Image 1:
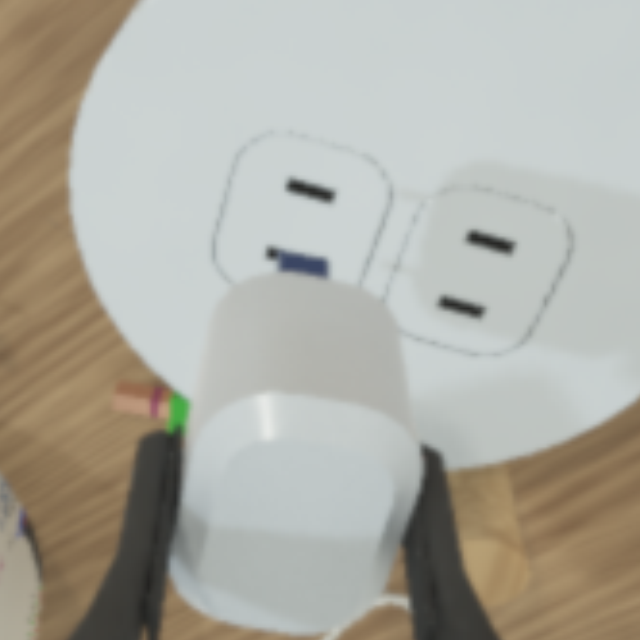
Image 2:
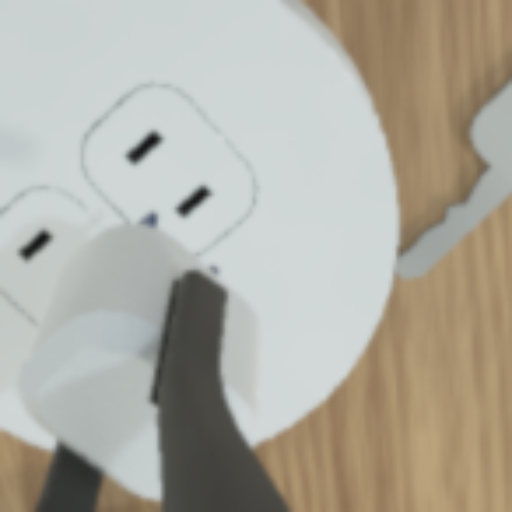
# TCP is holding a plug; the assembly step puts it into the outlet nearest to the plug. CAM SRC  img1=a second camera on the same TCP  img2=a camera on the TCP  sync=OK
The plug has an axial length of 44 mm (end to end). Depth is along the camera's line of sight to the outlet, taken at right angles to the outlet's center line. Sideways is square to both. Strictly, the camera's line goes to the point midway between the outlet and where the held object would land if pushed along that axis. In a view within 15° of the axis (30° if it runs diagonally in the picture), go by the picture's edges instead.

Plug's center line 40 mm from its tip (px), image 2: (140, 405)
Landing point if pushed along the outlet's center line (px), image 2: (190, 201)
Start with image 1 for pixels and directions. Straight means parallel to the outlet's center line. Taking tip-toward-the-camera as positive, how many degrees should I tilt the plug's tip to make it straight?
6.6 degrees
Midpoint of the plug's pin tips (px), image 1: (291, 299)
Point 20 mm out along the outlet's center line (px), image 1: (283, 303)
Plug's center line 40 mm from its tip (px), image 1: (292, 511)
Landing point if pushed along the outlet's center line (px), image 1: (312, 193)
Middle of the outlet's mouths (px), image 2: (169, 174)
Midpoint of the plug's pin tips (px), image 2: (172, 251)
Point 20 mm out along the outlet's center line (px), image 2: (153, 208)
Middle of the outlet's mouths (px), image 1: (299, 225)
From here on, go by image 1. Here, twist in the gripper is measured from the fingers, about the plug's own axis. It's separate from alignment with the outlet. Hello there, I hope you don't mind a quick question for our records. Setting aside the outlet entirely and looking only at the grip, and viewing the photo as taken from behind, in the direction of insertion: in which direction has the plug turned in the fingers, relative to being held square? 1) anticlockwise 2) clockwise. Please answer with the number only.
2
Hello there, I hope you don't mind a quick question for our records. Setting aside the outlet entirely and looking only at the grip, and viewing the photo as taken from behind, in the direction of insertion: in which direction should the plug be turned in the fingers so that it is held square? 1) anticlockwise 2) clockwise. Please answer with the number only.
1
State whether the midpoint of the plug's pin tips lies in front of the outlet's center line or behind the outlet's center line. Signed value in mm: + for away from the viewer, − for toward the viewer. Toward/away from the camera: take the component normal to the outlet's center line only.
-5.9
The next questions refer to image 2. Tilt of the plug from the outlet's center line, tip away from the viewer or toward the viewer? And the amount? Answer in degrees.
Toward, 7.7 degrees
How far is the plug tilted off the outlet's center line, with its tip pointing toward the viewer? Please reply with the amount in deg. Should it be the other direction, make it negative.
7.7
